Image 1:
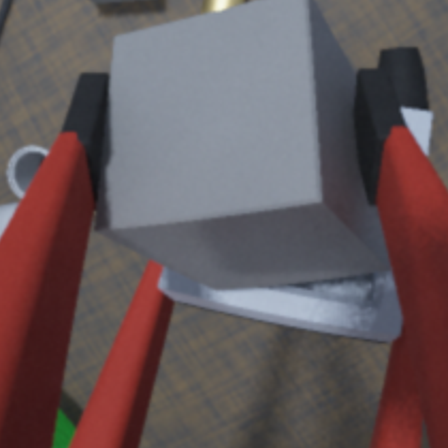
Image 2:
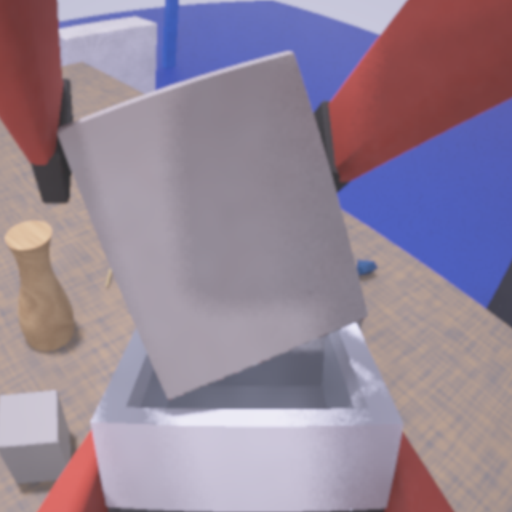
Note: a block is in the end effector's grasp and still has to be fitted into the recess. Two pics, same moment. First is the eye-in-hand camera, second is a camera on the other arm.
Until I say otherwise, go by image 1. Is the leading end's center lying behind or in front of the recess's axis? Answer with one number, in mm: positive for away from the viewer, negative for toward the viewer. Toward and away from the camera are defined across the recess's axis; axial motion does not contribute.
-2.2

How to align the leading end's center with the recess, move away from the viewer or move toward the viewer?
away

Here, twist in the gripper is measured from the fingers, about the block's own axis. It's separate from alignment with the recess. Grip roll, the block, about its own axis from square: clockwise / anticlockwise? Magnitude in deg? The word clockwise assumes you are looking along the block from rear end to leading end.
1° clockwise

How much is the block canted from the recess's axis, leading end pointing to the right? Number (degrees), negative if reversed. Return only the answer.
18

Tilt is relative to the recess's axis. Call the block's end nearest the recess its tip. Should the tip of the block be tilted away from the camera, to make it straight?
Yes

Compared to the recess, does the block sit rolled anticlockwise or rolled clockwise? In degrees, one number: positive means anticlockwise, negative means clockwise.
14
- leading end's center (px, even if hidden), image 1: (297, 199)
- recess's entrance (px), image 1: (301, 200)
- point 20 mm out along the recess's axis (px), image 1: (300, 174)
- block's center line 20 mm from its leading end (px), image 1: (265, 168)
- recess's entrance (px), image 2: (247, 354)
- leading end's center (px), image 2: (246, 324)
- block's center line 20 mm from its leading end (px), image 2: (215, 236)
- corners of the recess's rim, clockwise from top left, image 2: (168, 318), (326, 319), (356, 403), (137, 401)
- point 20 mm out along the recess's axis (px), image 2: (247, 267)
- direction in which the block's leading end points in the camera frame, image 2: [0.31, 0.87, 0.38]
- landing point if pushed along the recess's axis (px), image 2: (245, 359)
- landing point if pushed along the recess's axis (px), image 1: (298, 209)

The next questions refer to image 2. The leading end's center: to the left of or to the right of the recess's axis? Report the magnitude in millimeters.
0.3 mm left
